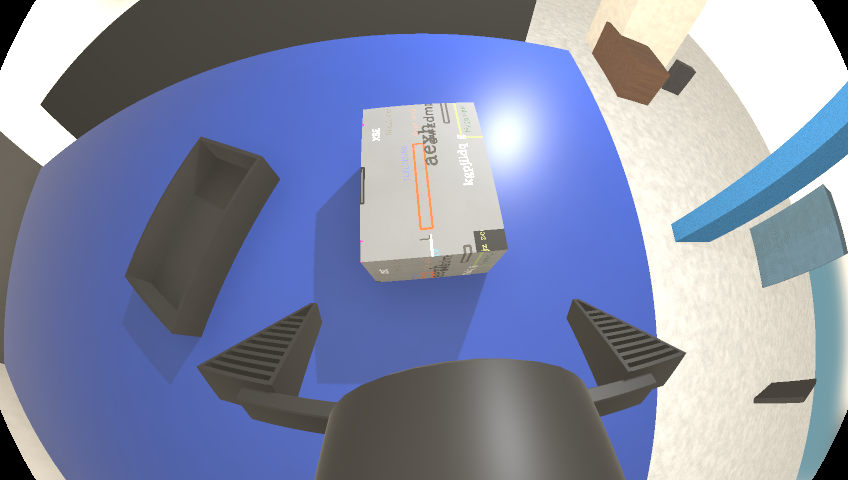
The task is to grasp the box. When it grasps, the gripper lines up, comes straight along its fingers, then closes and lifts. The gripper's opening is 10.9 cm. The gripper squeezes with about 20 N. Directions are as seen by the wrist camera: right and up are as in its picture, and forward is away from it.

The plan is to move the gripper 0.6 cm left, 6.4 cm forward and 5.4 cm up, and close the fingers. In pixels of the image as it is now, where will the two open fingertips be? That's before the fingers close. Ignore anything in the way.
(346, 203) and (515, 203)

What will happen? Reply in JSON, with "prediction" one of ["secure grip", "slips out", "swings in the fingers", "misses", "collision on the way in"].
{"prediction": "secure grip"}

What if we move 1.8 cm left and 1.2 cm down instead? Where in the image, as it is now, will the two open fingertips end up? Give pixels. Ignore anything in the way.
(286, 336) and (531, 338)

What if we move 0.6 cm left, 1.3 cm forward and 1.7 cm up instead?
(315, 270) and (547, 269)

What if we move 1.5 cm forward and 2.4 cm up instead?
(328, 255) and (557, 254)

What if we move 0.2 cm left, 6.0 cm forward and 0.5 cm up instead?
(350, 281) and (522, 279)

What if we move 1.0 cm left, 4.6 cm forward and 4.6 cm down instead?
(336, 364) and (513, 363)

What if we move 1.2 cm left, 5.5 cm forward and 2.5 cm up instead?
(332, 250) and (510, 249)

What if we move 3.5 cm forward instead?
(342, 297) and (539, 294)

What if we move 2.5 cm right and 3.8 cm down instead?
(380, 394) and (601, 375)
